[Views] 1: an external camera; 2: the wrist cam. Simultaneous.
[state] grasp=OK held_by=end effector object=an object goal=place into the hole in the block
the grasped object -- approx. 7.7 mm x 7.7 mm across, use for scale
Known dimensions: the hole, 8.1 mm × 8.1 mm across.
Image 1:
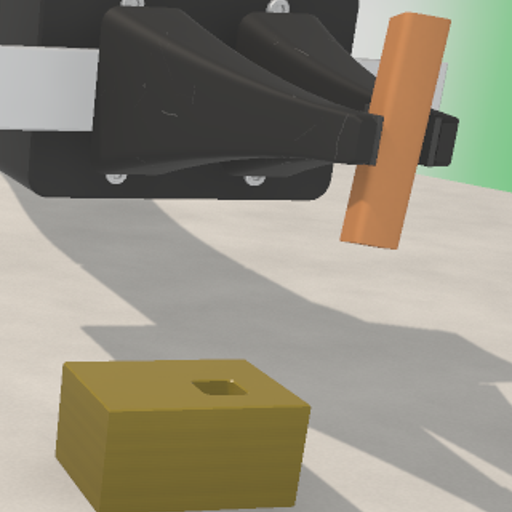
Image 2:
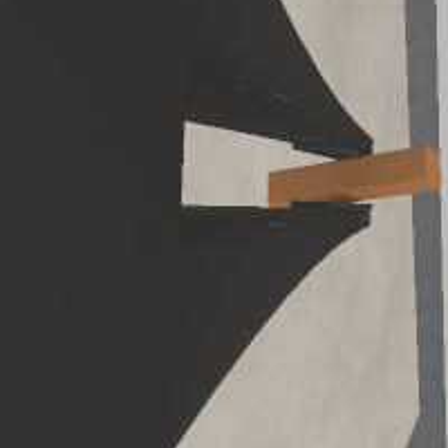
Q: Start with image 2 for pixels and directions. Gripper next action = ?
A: Swing the object's tail end 8° down in the image and 9° away from the camera, pivoting on its tip. Roll it 10° counterclockwise, as seen from its tail end. Move the object 18.3 mm down in the image and 8.8 mm toward the camera. Then push it straight in.
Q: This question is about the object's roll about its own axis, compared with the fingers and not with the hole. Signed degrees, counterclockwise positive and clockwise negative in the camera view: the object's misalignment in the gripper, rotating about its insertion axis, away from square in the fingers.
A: -10°
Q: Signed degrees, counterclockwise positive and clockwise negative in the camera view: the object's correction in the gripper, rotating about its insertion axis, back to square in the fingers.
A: 10°
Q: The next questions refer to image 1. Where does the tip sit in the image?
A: (367, 245)
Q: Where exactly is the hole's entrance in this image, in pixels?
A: (219, 387)
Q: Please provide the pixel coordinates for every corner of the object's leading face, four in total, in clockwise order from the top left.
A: (336, 240), (354, 242), (400, 250), (381, 248)
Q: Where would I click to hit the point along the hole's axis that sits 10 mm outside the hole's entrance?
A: (227, 332)
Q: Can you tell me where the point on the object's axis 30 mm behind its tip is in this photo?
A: (411, 57)
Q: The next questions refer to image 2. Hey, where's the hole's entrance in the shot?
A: (129, 271)
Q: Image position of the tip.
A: (279, 191)
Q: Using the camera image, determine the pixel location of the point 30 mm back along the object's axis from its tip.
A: (405, 172)
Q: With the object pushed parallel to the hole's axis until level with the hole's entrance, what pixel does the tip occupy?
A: (167, 188)
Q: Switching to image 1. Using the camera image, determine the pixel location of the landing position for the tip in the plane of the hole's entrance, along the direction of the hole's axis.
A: (340, 403)
